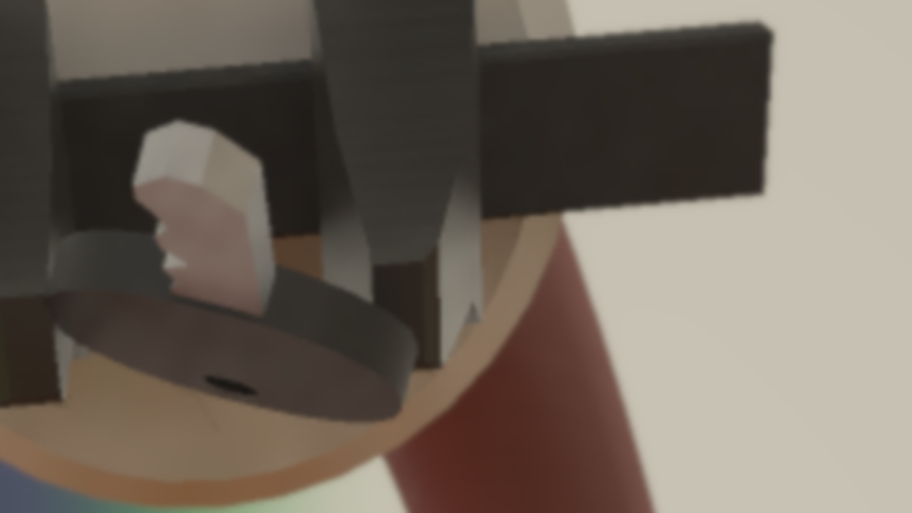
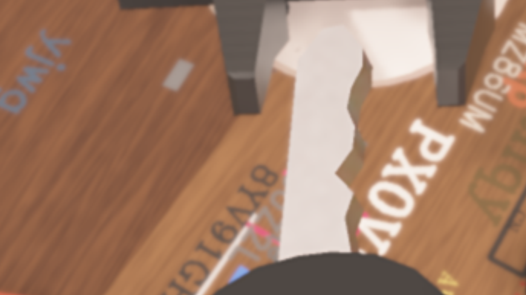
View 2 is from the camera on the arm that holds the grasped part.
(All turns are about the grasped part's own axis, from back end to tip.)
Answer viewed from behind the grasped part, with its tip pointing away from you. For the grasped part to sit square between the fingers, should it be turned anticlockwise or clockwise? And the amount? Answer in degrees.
Clockwise, 20°

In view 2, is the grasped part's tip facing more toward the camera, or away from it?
Away
